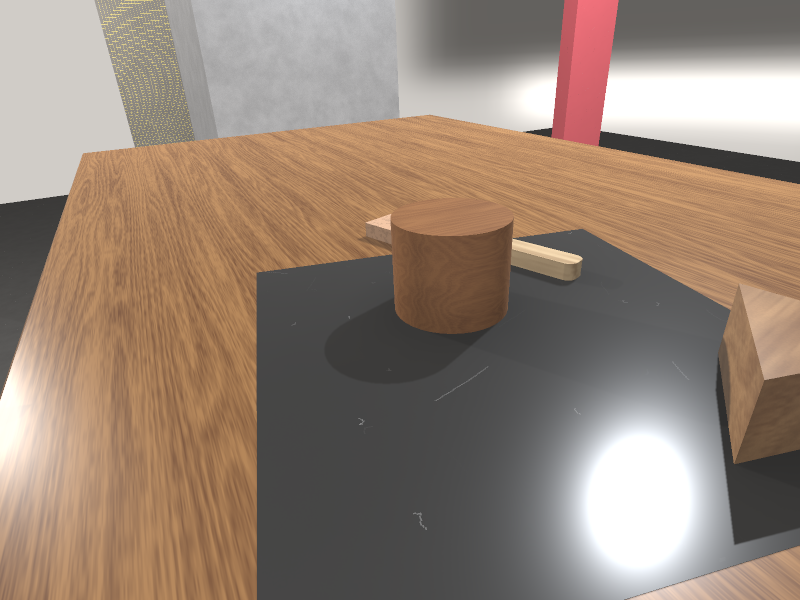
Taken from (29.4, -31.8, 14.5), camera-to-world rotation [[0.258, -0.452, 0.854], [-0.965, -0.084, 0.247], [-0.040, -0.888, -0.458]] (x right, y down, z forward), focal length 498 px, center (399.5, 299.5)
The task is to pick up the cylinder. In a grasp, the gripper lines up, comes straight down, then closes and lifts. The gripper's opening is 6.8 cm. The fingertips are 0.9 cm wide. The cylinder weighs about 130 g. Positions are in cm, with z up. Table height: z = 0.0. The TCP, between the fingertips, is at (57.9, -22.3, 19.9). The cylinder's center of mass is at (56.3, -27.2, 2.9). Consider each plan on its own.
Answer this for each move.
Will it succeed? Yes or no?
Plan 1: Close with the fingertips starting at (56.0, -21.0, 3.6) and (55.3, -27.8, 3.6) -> No
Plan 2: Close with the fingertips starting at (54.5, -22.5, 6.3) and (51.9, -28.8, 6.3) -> No
